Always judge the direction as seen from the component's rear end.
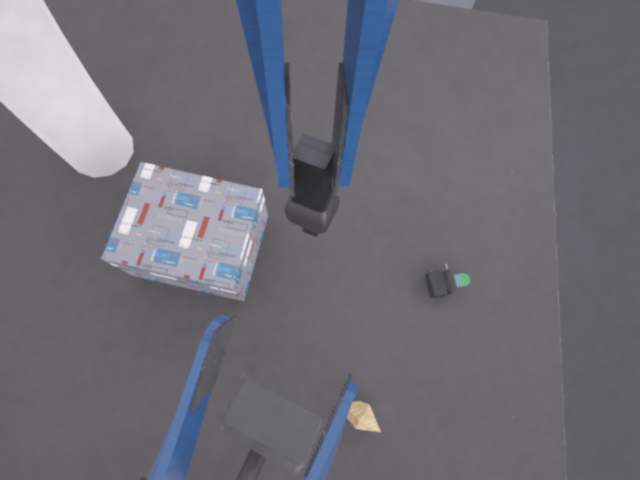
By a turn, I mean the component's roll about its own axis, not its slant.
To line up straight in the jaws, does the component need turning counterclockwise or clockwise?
counterclockwise
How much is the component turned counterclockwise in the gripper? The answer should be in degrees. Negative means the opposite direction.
-27
